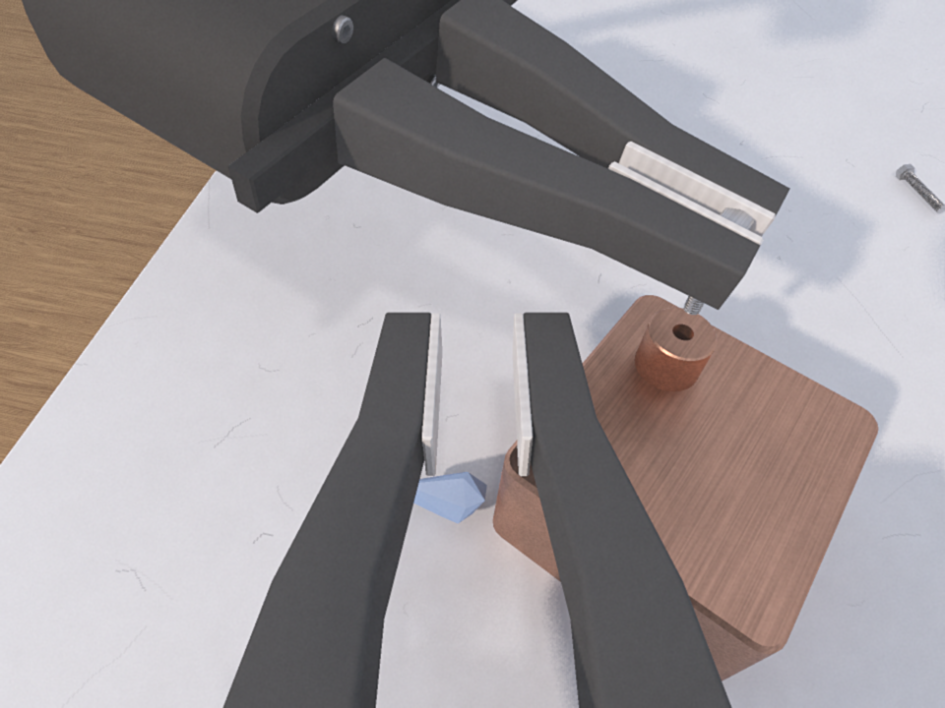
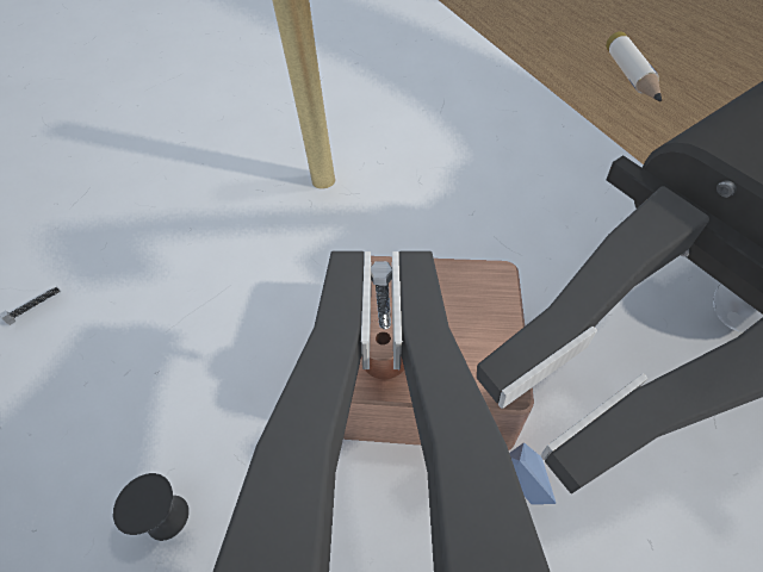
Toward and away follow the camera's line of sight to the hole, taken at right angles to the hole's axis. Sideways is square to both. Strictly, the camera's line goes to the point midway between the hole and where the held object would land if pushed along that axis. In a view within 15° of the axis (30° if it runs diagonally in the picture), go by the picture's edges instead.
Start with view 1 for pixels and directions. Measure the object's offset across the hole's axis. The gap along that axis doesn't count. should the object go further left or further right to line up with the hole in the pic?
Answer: further right

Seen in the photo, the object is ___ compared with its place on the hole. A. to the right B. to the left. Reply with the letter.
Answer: B

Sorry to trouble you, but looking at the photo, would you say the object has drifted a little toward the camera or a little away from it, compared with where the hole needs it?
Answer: toward
